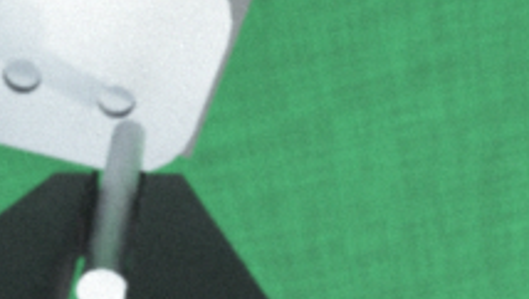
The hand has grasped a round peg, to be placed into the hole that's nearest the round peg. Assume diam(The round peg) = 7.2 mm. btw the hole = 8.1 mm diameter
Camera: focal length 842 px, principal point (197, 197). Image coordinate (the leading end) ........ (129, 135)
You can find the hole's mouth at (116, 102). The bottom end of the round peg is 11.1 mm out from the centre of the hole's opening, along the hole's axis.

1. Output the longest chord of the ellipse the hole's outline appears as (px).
38
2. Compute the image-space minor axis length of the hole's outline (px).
33
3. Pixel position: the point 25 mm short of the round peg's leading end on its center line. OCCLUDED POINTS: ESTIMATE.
(120, 189)
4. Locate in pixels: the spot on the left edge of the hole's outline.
(97, 102)
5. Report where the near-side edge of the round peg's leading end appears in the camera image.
(129, 119)
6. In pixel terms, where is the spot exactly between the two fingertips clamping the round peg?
(119, 187)
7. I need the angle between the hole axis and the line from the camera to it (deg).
27
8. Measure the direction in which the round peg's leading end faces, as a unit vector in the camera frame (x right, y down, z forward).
[0.00, -0.45, 0.89]
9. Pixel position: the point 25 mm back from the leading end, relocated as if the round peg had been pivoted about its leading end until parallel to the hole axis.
(129, 202)
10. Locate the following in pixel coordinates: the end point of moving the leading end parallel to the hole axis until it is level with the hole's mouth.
(129, 110)
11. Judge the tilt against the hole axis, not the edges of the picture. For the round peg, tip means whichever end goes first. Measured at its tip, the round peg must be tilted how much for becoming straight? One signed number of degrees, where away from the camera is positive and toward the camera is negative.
-6°
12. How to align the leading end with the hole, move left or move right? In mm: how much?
3 mm left
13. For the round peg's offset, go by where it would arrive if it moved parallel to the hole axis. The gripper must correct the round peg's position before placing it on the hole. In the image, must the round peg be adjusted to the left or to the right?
To the left
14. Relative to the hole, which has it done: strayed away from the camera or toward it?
away
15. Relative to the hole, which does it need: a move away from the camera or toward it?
toward
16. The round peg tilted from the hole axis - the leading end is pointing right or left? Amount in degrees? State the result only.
4 deg right
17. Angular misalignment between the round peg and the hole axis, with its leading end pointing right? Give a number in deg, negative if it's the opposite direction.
4
